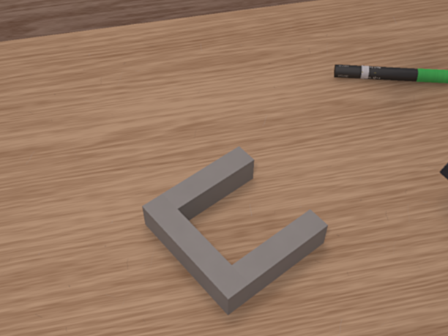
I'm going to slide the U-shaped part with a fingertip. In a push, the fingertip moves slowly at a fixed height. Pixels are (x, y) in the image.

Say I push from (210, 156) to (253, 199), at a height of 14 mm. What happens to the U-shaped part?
It slides, and turns clockwise by about 25° (seen from above).
